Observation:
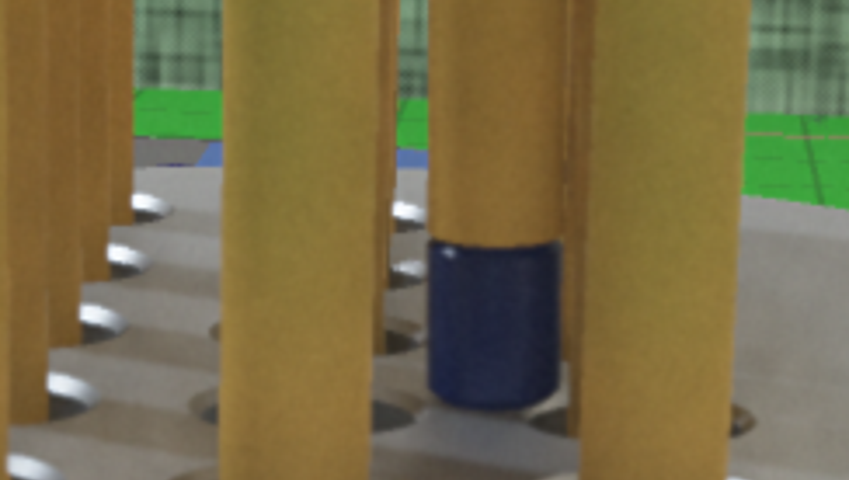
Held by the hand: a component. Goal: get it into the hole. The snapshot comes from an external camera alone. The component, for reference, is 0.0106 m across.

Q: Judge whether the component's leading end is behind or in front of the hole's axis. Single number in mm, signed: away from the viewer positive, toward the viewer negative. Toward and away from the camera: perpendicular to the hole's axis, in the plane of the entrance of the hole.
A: +3.6
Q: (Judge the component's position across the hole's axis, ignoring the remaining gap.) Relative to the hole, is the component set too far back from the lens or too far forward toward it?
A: Too far back from the lens, 3.6 mm.
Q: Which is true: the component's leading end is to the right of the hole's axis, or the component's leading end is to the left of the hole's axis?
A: right
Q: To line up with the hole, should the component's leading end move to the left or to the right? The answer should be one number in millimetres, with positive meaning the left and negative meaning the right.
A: +14.3
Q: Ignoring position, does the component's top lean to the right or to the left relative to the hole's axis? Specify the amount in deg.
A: left, 1°
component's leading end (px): (493, 397)
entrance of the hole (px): (308, 406)
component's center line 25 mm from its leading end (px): (497, 80)
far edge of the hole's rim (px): (311, 381)
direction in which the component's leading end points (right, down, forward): [-0.02, 0.95, 0.31]
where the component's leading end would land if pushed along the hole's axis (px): (493, 400)
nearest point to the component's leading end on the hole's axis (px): (308, 403)
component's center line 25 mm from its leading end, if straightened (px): (503, 79)
